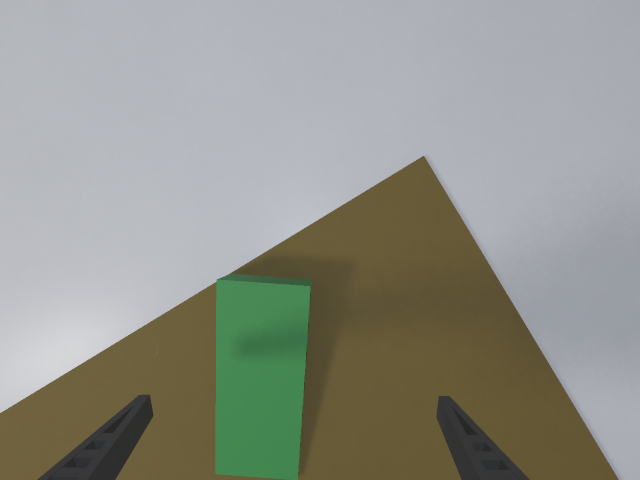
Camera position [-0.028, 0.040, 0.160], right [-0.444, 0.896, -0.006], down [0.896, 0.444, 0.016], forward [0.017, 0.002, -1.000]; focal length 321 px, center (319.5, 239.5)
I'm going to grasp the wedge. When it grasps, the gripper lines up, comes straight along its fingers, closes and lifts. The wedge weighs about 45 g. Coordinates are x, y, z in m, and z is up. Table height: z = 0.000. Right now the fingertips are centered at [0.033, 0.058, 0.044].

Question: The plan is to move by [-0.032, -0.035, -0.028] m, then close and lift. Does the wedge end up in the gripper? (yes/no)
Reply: yes
